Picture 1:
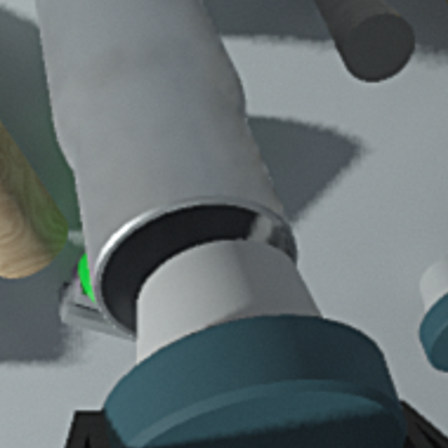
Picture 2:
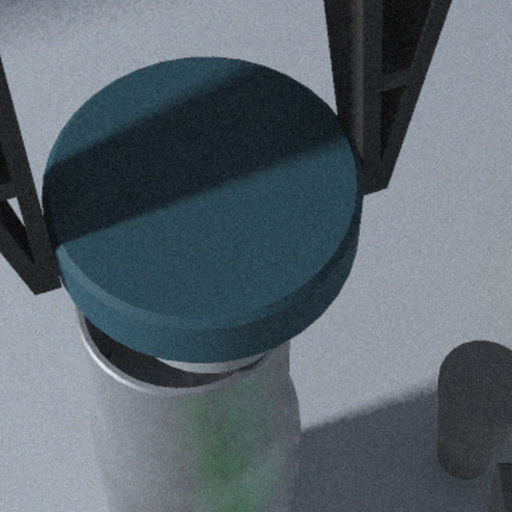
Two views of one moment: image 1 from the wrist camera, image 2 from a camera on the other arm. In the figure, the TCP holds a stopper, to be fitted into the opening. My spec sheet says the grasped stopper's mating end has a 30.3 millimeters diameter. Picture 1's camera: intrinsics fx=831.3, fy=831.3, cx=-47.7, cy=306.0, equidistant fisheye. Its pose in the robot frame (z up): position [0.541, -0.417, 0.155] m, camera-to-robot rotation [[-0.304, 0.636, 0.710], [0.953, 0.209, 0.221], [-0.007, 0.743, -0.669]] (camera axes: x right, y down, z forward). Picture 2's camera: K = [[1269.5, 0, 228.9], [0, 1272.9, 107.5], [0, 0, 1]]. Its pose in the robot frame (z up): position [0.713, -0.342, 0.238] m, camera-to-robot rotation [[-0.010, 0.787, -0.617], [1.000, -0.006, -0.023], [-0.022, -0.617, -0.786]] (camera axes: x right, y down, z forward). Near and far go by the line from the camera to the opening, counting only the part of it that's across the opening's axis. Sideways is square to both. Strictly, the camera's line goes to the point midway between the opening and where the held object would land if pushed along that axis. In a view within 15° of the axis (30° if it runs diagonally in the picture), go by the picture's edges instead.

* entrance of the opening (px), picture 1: (197, 278)
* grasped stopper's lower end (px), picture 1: (219, 298)
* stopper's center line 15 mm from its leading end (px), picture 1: (238, 377)
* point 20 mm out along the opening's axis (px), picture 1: (222, 381)
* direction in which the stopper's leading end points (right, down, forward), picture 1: [0.01, -0.77, 0.64]
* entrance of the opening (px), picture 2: (182, 295)
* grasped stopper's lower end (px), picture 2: (209, 292)
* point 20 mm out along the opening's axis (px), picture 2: (175, 224)
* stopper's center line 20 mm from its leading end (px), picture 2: (205, 223)
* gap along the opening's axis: 0.25 cm
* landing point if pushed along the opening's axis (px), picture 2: (210, 300)
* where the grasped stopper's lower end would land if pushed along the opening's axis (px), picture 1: (216, 287)
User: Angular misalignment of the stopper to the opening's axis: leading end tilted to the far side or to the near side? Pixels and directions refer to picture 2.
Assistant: far side
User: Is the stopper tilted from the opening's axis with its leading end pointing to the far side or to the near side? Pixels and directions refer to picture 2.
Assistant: far side
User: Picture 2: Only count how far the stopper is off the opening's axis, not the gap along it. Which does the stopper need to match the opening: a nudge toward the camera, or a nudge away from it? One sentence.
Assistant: It needs a nudge away from the camera.
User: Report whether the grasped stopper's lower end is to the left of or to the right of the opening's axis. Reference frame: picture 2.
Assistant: right
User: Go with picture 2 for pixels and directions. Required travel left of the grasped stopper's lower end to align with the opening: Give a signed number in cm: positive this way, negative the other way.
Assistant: 0.41
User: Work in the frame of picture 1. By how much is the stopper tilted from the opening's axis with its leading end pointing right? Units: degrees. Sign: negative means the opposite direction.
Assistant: 1
